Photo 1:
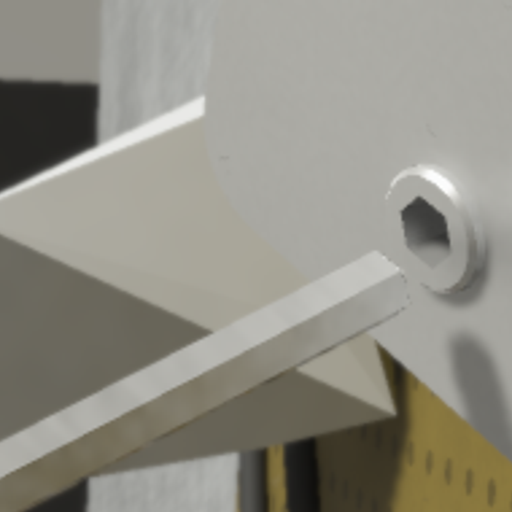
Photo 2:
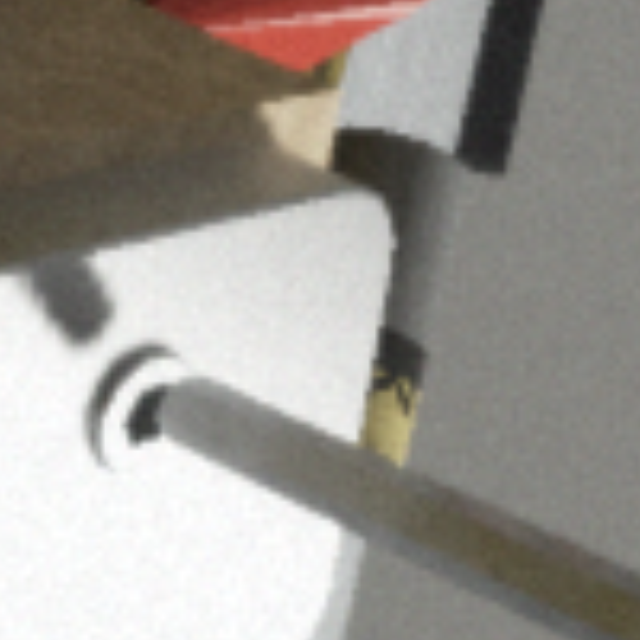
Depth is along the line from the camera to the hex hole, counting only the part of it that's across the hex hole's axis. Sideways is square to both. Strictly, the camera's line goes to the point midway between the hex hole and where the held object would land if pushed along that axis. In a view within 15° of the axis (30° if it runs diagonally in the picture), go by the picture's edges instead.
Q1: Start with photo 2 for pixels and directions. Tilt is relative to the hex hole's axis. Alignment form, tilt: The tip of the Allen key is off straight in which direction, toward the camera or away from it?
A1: The tip is off straight by 5° away from the camera.

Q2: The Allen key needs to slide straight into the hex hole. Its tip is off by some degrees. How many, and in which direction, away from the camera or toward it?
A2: 5 degrees, away from the camera.

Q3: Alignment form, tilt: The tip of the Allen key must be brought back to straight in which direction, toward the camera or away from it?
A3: The tip must be brought back 5° toward the camera.

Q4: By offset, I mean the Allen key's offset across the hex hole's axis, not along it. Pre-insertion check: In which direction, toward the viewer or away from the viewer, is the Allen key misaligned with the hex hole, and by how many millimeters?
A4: Toward the viewer, 2 mm

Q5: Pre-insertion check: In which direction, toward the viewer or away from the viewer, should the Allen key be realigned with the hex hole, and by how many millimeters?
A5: Away from the viewer, 2 mm

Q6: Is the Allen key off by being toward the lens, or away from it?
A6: Toward the lens, 2 mm.

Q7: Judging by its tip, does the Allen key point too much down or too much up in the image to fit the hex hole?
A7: down

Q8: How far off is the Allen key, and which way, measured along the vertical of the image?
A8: 2 mm toward the top

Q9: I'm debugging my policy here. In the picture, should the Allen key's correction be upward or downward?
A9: Downward
